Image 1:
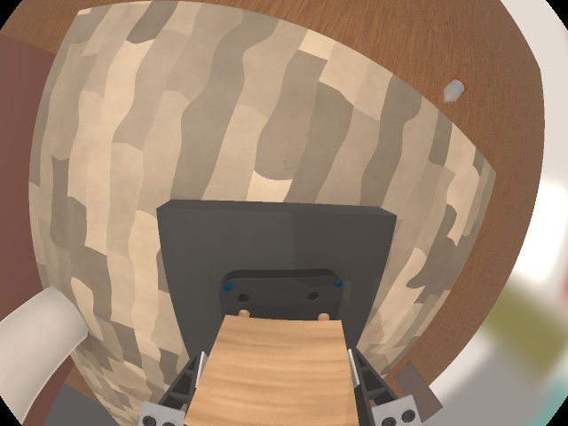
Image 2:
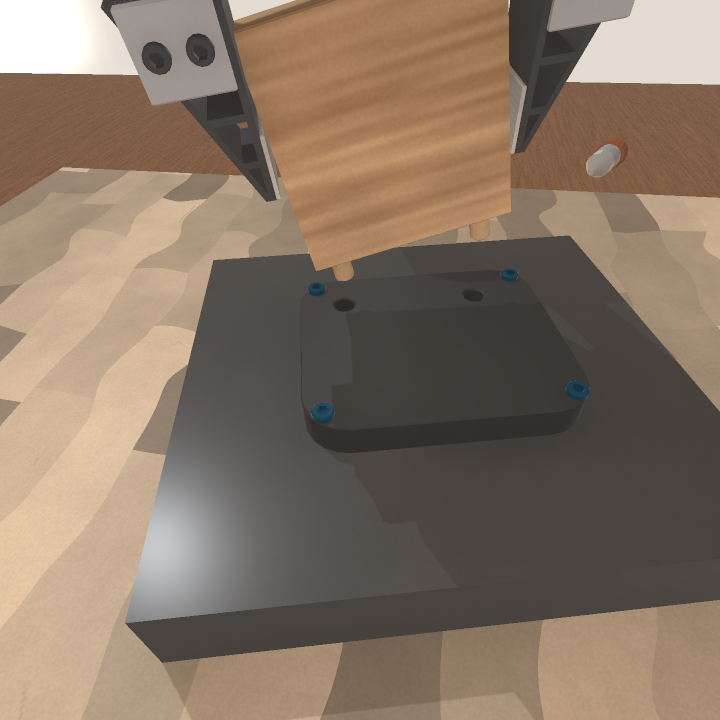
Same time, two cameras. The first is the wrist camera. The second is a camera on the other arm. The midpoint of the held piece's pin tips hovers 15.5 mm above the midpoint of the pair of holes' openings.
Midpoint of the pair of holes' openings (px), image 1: (279, 298)
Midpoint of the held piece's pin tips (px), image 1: (283, 315)
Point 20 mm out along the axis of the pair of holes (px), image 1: (284, 321)
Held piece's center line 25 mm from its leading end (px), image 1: (279, 353)
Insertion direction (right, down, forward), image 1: [-0.15, -0.27, 0.95]
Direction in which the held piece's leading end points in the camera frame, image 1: [0.07, -0.30, 0.95]
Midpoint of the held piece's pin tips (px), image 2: (412, 256)
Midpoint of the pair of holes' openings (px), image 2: (409, 299)
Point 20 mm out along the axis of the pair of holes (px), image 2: (412, 243)
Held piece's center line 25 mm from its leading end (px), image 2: (397, 178)
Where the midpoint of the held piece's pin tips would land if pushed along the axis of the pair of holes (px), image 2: (409, 299)
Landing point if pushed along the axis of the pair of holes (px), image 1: (279, 297)
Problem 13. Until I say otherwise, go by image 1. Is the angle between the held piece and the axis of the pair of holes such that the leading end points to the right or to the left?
Right
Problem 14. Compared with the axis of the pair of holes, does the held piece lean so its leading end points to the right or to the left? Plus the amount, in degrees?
Right, 13°
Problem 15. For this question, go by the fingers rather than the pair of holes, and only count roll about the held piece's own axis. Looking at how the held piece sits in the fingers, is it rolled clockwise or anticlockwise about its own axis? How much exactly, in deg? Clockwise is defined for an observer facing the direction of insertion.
0°
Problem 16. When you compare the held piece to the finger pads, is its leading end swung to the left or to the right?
Right
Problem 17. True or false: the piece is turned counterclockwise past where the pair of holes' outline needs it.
True
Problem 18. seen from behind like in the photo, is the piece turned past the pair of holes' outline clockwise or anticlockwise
anticlockwise
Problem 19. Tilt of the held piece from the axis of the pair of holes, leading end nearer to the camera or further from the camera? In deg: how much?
0°
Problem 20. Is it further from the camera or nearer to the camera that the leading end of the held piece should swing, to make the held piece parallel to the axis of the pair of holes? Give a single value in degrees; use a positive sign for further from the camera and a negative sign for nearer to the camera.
0
